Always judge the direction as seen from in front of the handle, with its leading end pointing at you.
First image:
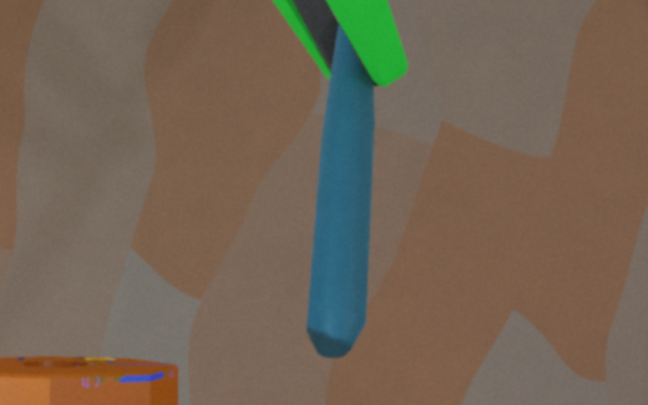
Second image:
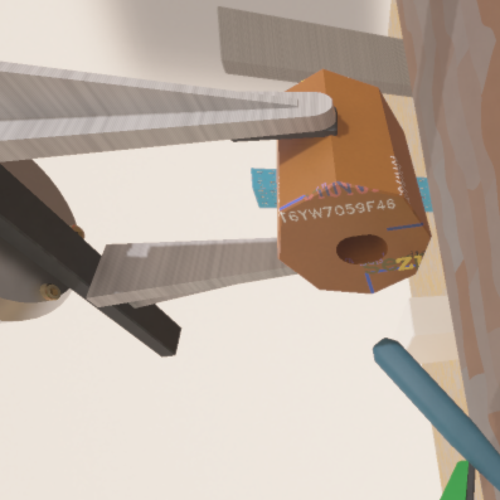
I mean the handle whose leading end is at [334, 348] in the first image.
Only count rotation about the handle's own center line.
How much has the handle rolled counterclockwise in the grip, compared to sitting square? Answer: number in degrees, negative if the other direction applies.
9.8
